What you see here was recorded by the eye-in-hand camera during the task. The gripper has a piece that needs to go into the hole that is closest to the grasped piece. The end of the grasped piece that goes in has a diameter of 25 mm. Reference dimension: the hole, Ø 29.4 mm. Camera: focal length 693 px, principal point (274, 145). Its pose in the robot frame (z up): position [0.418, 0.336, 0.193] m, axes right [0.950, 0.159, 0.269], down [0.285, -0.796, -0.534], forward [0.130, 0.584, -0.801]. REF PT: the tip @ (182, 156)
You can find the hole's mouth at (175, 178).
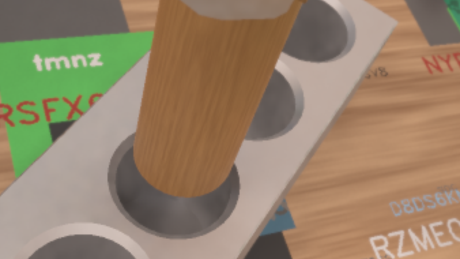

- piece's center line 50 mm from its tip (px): (221, 28)
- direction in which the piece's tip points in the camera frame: [-0.26, 0.51, 0.82]
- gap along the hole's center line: 2.9 mm
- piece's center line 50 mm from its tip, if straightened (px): (224, 22)
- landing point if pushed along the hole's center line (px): (180, 162)

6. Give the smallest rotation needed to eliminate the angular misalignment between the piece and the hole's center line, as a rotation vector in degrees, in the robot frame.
[-2, 0, 0]

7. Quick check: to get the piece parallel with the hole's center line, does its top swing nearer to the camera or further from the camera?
further

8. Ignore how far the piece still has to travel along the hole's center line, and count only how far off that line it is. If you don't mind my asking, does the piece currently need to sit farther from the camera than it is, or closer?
closer

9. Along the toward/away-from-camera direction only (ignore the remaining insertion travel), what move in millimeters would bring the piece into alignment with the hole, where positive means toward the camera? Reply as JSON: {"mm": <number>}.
{"mm": 5.1}

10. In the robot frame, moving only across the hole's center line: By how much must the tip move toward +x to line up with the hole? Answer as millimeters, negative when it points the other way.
-0.1

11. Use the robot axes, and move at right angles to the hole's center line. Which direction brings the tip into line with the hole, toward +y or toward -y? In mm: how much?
-y, 5.1 mm

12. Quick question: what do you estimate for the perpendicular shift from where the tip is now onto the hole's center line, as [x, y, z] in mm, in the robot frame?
[-0.1, -5.1, 0.0]
